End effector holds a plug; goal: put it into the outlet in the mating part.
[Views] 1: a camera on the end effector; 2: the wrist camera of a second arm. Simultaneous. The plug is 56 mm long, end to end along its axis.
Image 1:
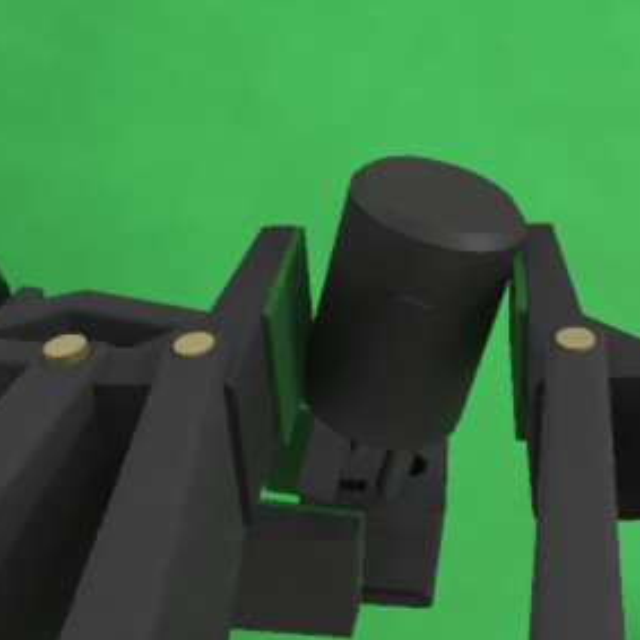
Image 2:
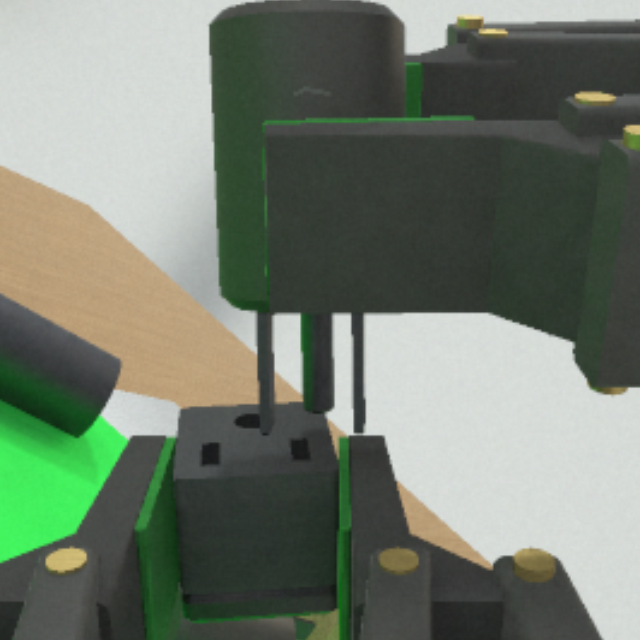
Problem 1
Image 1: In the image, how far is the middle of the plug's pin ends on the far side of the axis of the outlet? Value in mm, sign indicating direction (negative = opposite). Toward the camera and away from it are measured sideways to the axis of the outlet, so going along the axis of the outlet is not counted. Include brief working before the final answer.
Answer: Image 1: tip at [355, 479], outlet at [378, 461]
Image 2: tip at [316, 420], outlet at [254, 436]
Let g be the gap along the axis, d the offset away from image 1's camera, and s the offset to the right in image 1
s ≈ -3.7 mm
In image 1 it looks -3.1 mm out along the axis: 0.75 g + 0.66 d + 0.01 s = -3.1
In image 2 it looks 9.0 mm across the axis (right is positive): -1.0 d - 0.06 s = 9.0
Solving: g = 3.6 mm, d = -8.8 mm
So: -8.8
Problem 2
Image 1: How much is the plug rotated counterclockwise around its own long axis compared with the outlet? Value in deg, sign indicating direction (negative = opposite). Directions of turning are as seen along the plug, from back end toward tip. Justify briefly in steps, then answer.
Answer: Across its tip, its midline runs from [309, 463] to [401, 494]
Matched to the outlet, that would run from [307, 469] to [402, 489]
So it's rolled about 9° clockwise
So: -9
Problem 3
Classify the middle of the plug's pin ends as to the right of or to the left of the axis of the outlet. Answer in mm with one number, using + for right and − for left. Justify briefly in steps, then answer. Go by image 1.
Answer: Tip at [355, 479], outlet at [378, 461]
Gap along the axis ≈ 3.7 mm
Pushed straight in, it lands at [353, 495]
Its miss has a component of 21.3 px left
Scale that way ≈ 5.75 px/mm
Offset = 21.3 / 5.75 = 3.7 mm
So: -3.7
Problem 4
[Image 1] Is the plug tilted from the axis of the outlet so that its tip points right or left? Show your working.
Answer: Tip at [355, 479]
50 mm back along its center line: [432, 225]
If it were straight, that would be at [377, 215]
The difference has a component of 55.5 px right
At about 6.79 px/mm, that's 55.5 / 6.79 = 8.2 mm
Its back end leans asin(8.2 / 50) = 9° that way, so its tip points left
So: left
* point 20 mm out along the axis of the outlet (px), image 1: [387, 369]
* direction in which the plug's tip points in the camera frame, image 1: [-0.29, 0.88, 0.38]
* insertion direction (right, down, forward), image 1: [-0.13, 0.91, 0.39]
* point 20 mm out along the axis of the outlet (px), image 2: [249, 306]
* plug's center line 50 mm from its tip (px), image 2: [307, 58]
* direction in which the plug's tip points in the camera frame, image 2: [0.02, 0.98, 0.19]
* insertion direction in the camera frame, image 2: [0.00, 0.94, 0.34]
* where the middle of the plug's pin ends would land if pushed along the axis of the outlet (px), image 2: [316, 443]
